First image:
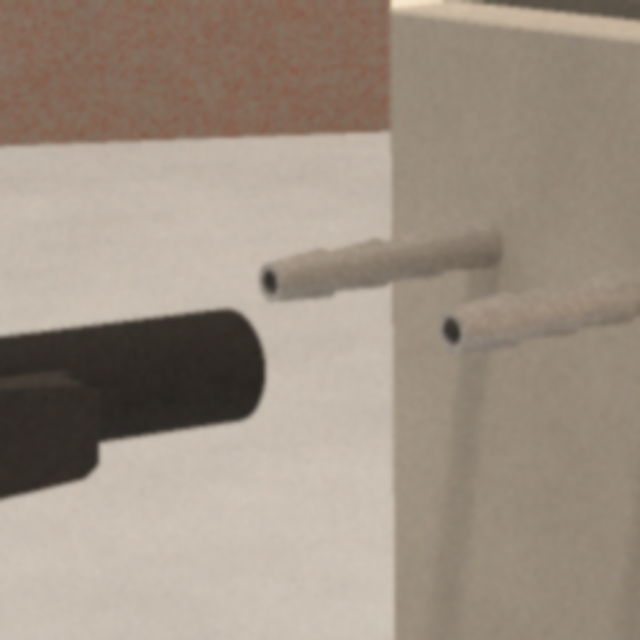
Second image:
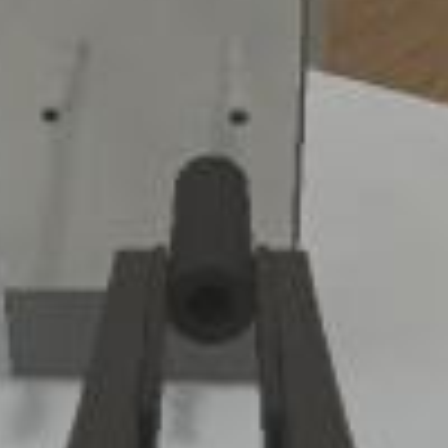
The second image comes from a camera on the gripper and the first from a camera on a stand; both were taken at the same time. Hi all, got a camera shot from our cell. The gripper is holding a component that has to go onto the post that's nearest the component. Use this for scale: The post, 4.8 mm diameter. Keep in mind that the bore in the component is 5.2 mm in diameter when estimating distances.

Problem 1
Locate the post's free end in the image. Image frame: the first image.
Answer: (451, 331)
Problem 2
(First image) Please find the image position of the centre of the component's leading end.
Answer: (234, 364)
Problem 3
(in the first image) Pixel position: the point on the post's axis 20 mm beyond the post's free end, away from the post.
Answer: (260, 370)
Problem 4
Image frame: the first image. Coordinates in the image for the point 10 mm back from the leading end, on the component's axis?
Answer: (133, 378)
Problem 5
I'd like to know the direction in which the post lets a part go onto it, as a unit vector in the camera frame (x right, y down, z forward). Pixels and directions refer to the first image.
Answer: [0.84, -0.21, 0.50]
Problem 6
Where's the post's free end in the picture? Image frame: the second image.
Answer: (237, 118)
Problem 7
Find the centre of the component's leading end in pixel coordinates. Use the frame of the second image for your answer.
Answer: (211, 187)
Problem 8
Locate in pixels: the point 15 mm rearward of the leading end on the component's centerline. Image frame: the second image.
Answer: (211, 245)
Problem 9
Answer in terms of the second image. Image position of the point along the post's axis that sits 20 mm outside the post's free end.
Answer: (237, 186)
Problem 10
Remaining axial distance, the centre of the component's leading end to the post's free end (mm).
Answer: 20.2 mm
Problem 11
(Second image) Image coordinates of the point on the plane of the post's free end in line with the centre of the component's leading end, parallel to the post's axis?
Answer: (214, 118)
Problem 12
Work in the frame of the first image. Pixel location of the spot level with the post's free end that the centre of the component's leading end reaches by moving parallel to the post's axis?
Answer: (427, 326)
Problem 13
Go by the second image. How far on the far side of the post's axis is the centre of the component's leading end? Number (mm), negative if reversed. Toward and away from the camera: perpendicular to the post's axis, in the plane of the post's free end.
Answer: 0.1
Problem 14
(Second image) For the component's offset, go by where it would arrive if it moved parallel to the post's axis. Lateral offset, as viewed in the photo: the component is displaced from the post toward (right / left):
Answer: Left
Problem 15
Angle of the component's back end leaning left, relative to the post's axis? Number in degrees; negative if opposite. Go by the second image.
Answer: -1
